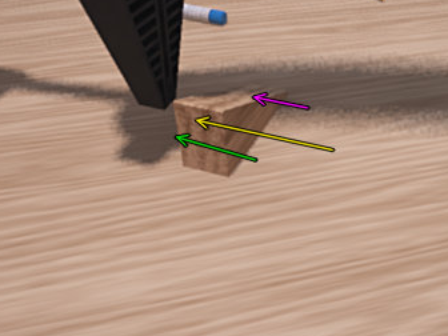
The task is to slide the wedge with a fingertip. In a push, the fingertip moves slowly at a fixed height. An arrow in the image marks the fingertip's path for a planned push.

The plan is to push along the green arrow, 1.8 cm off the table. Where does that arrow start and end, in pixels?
From [255, 160] to [177, 137]

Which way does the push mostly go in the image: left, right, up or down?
left

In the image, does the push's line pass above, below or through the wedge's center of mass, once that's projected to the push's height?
Below it

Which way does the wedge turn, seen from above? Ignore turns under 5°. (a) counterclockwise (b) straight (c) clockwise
c
